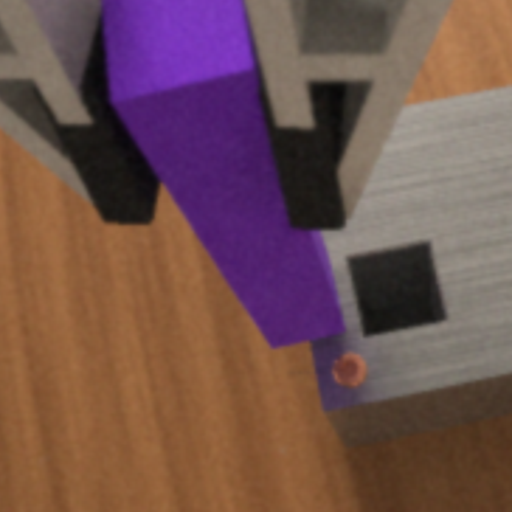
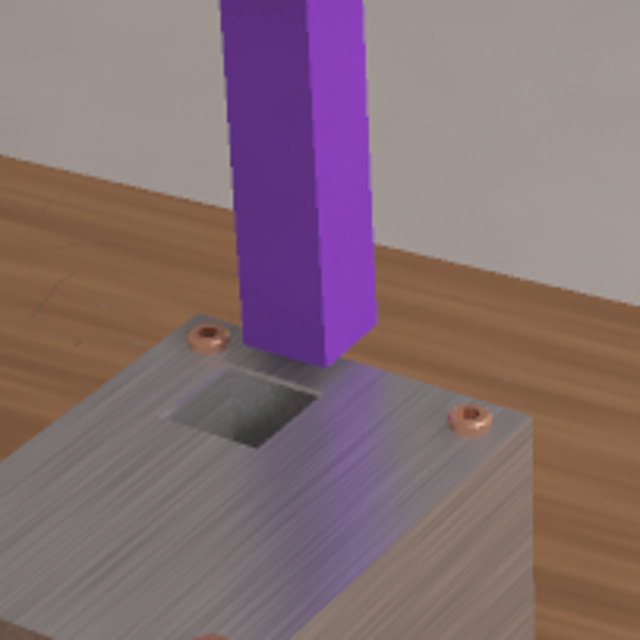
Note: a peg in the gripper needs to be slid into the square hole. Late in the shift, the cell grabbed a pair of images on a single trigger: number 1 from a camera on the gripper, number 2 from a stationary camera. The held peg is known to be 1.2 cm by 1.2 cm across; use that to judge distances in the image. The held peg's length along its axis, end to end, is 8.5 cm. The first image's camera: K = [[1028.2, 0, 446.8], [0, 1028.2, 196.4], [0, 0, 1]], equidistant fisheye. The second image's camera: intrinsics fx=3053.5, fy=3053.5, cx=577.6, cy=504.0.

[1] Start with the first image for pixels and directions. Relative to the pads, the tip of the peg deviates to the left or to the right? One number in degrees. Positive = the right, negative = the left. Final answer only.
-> 0
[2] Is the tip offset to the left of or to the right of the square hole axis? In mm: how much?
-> left, 15 mm
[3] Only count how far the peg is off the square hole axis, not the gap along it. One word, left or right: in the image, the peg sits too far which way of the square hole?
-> left
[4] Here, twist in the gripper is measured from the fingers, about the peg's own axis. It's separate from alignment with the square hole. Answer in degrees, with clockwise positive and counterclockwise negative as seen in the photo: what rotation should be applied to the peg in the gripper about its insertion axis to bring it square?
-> +16°
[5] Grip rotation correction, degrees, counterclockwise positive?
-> -16°
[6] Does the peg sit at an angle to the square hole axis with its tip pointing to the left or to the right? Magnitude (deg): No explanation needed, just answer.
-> 0°
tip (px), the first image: (301, 304)
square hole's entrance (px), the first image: (396, 288)
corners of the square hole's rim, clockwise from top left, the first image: (347, 258), (428, 241), (446, 319), (363, 336)
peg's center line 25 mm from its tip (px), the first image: (277, 254)
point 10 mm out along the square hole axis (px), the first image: (393, 269)
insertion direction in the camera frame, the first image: [-0.01, 0.38, 0.93]
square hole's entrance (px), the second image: (241, 404)
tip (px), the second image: (310, 334)
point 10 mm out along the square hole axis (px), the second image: (236, 334)
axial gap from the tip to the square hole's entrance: 2 mm
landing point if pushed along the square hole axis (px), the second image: (311, 347)
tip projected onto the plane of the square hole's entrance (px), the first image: (303, 308)
